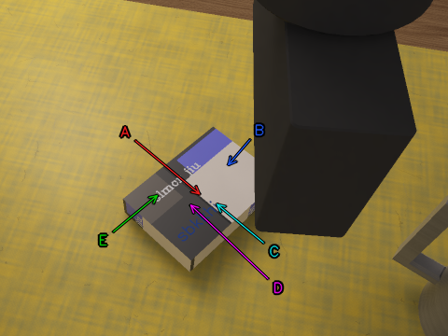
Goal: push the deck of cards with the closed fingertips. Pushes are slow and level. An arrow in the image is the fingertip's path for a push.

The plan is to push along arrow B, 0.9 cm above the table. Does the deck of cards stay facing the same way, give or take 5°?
Yes
